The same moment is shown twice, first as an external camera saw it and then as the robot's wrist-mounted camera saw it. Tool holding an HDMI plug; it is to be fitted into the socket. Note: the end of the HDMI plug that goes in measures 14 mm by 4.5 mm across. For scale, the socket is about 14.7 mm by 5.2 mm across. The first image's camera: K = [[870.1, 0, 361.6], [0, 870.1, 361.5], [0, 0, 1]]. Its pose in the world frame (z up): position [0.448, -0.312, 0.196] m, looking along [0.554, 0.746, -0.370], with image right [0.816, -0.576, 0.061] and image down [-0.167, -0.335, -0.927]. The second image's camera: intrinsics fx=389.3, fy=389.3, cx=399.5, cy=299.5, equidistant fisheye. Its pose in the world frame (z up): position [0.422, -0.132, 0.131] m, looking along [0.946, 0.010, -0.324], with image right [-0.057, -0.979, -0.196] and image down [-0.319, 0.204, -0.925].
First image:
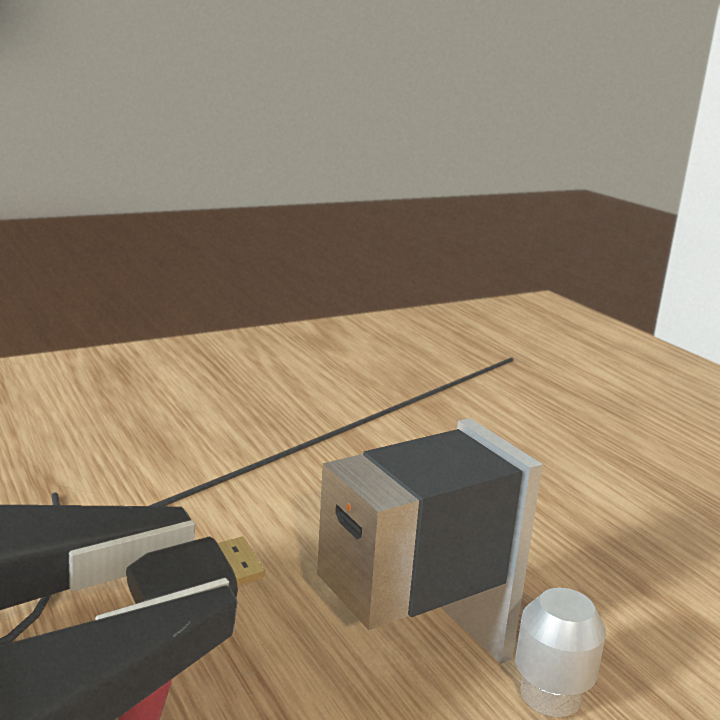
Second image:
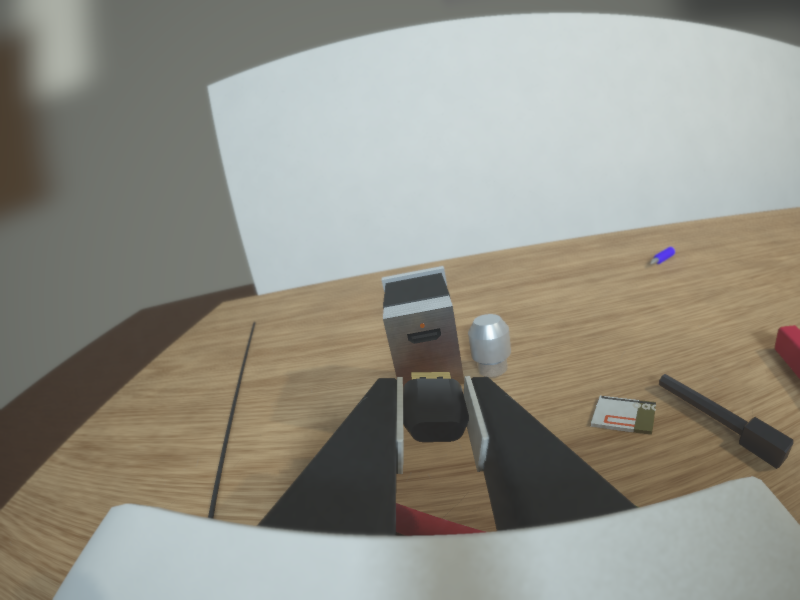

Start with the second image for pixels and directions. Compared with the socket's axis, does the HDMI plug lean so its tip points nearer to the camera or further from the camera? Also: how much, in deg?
0 degrees
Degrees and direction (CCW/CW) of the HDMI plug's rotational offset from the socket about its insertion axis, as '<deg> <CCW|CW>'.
11 CW
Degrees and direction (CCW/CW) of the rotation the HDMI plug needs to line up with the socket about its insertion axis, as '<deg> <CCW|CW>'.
11 CCW
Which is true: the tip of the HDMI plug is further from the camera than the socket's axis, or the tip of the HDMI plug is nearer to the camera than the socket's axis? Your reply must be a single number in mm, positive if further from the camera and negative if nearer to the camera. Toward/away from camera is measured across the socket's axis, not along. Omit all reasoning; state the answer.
3
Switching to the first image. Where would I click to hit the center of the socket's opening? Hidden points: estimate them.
(348, 523)
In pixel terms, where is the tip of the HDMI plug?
(253, 558)
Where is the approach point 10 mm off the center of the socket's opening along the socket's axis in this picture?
(318, 531)
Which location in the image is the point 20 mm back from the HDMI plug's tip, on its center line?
(183, 579)
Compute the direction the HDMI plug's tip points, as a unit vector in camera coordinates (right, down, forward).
[0.85, -0.15, 0.51]
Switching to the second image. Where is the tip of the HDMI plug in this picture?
(430, 377)
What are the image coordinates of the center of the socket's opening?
(424, 336)
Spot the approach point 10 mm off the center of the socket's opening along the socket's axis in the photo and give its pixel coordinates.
(425, 346)
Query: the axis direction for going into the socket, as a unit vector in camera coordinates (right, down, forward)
[0.00, -0.33, 0.94]
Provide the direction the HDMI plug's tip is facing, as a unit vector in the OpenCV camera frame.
[0.00, -0.33, 0.94]
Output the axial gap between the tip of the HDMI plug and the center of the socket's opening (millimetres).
30
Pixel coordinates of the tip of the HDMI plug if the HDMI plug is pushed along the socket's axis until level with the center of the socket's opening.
(425, 342)
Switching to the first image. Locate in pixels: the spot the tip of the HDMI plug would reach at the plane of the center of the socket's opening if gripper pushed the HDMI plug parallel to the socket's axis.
(347, 531)
